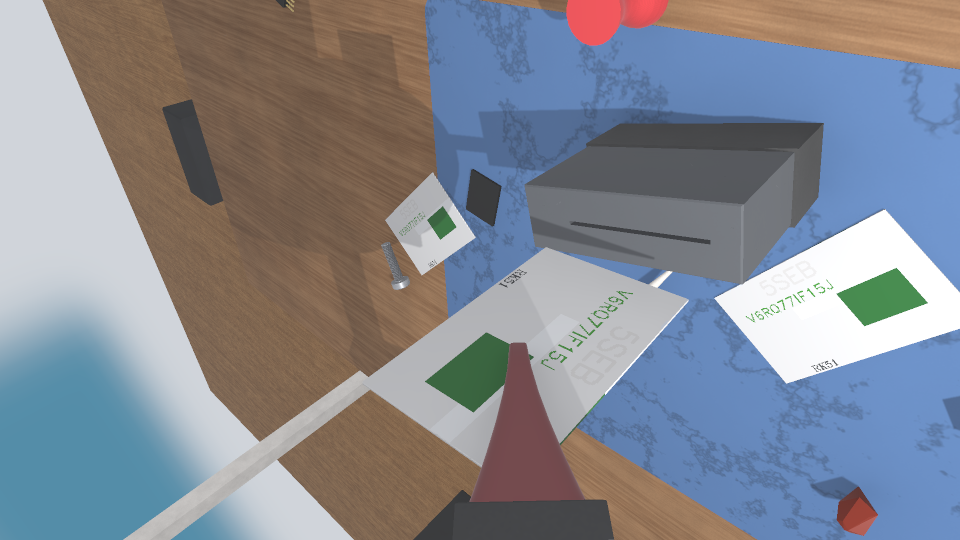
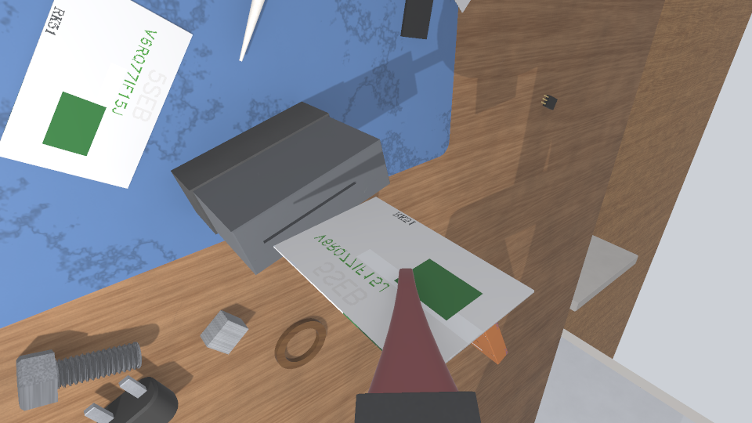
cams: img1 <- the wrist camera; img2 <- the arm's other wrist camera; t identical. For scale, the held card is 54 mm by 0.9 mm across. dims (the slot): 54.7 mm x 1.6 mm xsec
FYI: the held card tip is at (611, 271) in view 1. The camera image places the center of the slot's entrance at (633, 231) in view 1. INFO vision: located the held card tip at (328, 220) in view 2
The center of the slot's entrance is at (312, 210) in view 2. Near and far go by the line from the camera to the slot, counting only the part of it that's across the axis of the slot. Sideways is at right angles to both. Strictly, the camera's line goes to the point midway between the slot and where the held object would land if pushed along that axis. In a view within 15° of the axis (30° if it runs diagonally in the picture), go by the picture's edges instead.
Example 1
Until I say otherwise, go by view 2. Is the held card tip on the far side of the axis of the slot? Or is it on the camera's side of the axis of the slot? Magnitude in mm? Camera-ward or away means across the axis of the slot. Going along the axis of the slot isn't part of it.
camera's side, 6.1 mm
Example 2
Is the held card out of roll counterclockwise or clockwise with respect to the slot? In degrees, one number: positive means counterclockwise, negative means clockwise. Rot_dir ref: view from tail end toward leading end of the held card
-10
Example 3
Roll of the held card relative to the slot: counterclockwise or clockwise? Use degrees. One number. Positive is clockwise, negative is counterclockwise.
10
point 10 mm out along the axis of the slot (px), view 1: (619, 243)
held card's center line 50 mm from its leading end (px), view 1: (520, 352)
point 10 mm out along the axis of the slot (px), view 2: (323, 219)
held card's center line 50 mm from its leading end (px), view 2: (404, 276)
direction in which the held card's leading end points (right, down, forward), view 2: [-0.63, -0.39, 0.67]
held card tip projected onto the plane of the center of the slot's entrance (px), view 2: (305, 203)
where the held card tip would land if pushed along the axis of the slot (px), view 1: (639, 247)
